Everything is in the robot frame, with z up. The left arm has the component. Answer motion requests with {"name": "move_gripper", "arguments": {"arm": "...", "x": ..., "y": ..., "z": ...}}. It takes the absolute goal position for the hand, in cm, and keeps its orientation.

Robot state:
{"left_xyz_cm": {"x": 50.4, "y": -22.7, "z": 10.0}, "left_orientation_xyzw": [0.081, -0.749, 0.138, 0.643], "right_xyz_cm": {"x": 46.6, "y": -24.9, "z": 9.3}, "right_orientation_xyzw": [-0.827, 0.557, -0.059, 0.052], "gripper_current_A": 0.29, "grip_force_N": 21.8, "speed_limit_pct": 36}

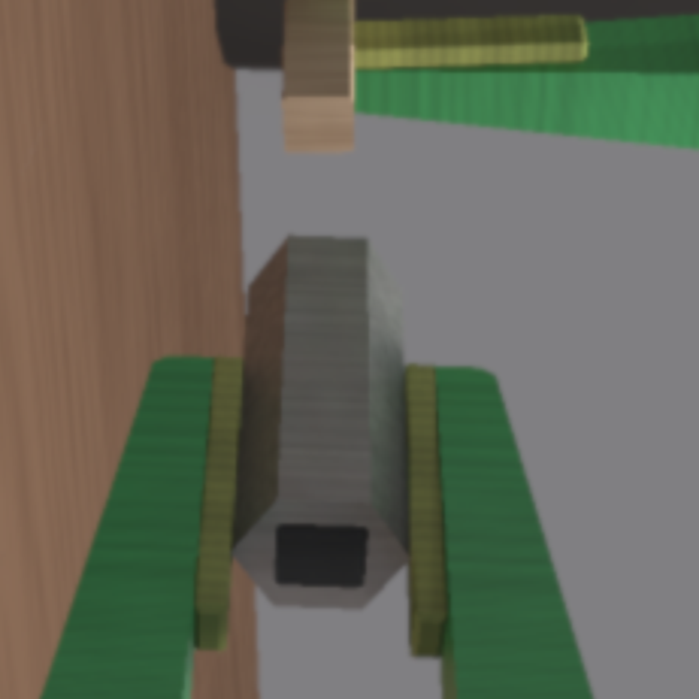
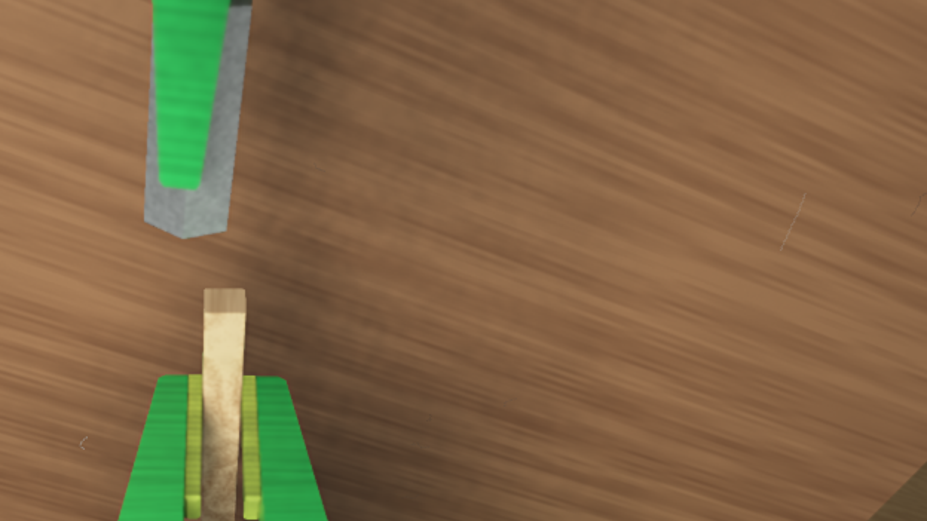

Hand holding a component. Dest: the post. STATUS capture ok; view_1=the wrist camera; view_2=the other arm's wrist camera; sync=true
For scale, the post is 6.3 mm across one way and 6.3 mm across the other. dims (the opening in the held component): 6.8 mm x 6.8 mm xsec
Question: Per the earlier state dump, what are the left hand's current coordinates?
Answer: {"x": 50.4, "y": -22.7, "z": 10.0}
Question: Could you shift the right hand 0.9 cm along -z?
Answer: {"name": "move_gripper", "arguments": {"arm": "right", "x": 46.6, "y": -24.9, "z": 8.4}}
